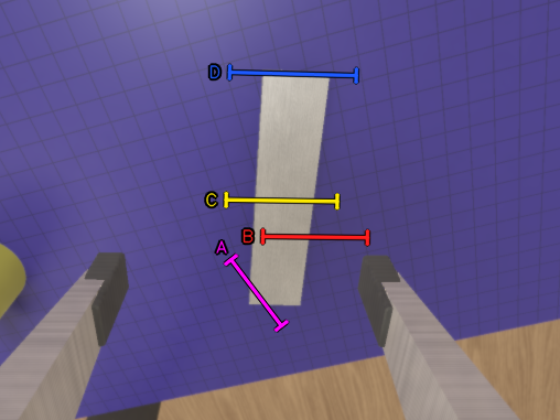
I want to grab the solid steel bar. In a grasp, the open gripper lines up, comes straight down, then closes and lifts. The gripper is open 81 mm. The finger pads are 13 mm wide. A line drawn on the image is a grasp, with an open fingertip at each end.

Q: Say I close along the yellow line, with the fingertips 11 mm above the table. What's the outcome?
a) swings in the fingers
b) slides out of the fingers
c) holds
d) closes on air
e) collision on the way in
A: c
